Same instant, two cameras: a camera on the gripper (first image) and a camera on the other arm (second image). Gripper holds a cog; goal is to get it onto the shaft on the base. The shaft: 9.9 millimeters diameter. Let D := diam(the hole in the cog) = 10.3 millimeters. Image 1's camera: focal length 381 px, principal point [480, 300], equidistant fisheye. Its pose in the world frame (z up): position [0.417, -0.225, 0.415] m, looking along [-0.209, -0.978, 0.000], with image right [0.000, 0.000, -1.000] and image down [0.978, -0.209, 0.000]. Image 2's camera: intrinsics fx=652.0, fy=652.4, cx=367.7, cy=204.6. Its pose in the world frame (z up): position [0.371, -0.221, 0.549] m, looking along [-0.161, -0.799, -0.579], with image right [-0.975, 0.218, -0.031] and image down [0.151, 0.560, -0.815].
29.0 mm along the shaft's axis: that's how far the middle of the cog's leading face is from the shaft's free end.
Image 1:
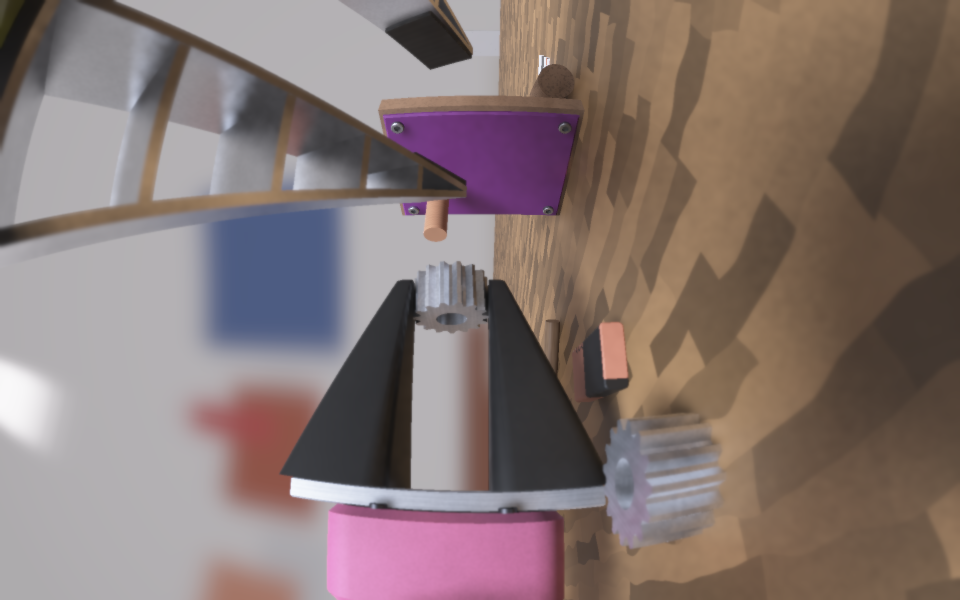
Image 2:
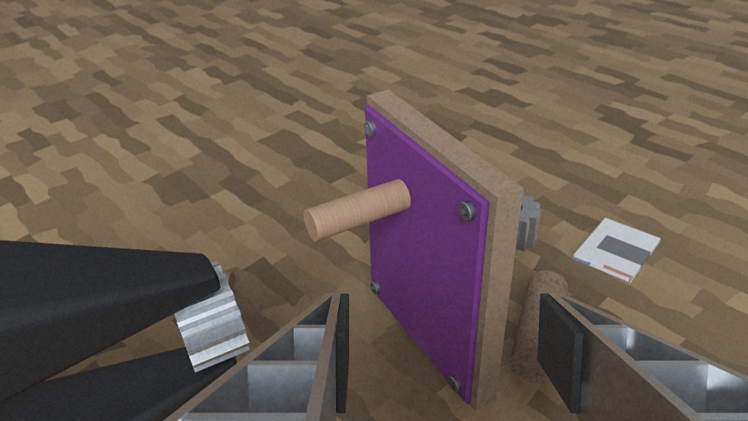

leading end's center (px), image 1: [450, 280]
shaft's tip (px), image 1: [435, 234]
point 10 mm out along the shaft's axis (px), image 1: [433, 254]
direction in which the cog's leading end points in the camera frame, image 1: [-0.05, -0.90, 0.44]
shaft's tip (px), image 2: [310, 225]
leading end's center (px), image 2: [232, 305]
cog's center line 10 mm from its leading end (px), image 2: [196, 319]
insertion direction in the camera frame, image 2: [0.88, -0.30, 0.38]
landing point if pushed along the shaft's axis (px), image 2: [329, 269]
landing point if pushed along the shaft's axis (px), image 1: [453, 217]
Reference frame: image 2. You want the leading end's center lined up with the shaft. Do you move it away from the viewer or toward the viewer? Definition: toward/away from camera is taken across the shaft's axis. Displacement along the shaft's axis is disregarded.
away
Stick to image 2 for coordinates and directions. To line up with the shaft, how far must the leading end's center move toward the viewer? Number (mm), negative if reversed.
-2.8
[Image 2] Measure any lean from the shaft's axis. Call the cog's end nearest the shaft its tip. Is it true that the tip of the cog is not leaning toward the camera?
No
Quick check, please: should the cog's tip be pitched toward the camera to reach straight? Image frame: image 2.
No
